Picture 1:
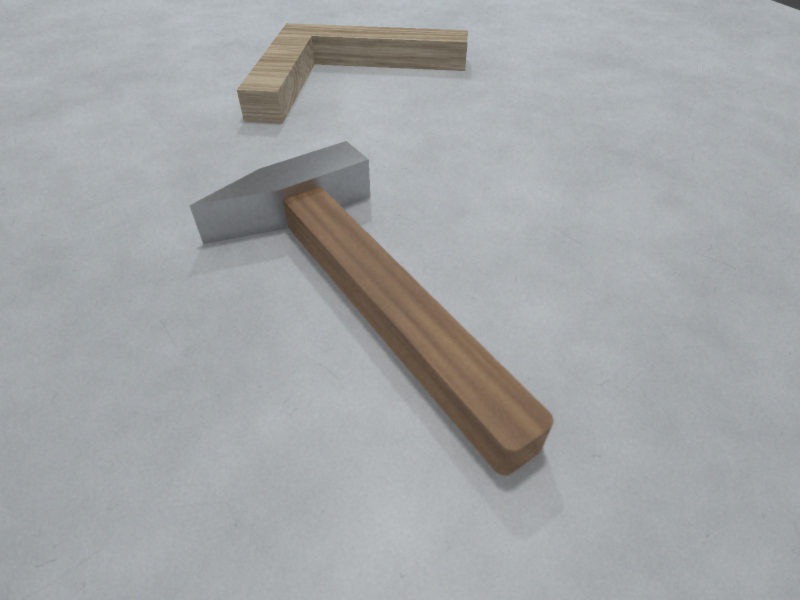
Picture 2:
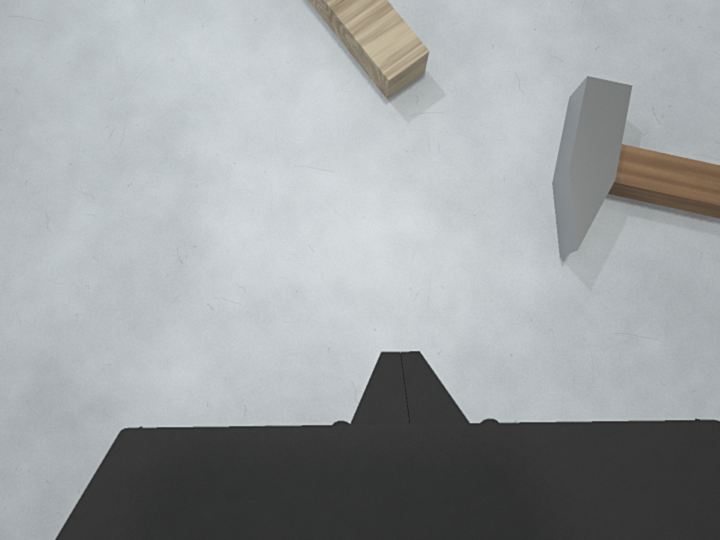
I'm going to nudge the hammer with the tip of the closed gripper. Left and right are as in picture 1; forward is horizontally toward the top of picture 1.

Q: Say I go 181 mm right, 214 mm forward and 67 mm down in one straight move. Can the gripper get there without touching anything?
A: No.
